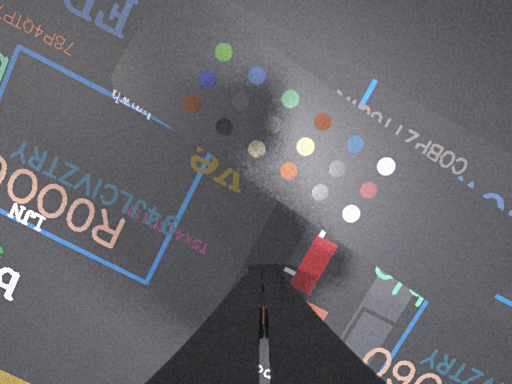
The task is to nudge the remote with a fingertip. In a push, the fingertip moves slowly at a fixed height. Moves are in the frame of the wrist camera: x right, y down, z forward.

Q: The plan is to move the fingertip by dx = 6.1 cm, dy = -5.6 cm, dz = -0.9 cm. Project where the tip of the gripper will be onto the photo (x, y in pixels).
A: (401, 155)

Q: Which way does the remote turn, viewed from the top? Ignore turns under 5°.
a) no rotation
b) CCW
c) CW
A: b

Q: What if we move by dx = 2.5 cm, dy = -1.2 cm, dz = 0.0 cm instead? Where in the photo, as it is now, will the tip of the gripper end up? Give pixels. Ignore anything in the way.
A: (316, 251)
